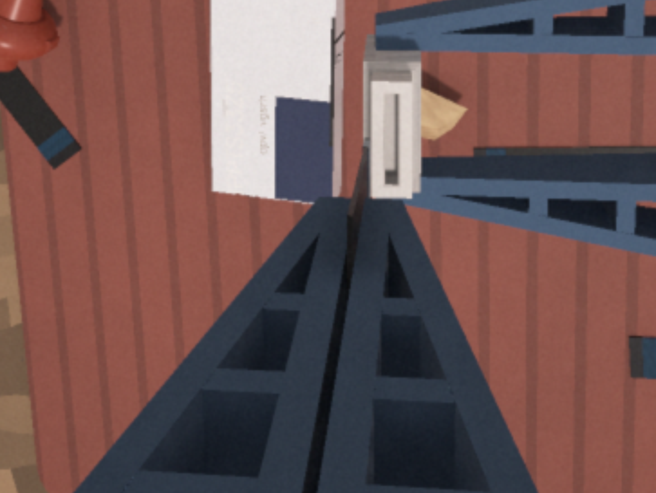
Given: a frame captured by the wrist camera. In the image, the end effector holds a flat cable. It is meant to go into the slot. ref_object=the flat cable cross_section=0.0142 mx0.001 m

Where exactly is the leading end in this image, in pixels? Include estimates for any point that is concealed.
x=367, y=186

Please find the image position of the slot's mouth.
x=391, y=140

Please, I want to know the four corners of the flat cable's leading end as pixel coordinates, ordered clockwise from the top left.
x=364, y=137, x=371, y=137, x=371, y=235, x=364, y=234

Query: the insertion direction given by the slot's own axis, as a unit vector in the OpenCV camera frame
[0.10, -0.19, 0.98]

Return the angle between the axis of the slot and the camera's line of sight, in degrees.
20°

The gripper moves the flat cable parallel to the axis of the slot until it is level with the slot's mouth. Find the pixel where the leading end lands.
x=372, y=140

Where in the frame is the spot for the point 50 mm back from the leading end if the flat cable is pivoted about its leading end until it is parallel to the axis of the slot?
x=351, y=373

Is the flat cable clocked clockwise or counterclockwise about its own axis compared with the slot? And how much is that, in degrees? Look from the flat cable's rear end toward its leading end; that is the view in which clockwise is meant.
0°

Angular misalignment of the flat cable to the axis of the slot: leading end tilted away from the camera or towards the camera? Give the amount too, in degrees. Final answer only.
away, 13°

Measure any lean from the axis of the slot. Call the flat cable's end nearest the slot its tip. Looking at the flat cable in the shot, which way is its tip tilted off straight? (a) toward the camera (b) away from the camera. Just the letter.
b

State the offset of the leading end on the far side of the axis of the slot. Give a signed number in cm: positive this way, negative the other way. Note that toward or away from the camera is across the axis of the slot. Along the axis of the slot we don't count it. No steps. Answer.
0.03
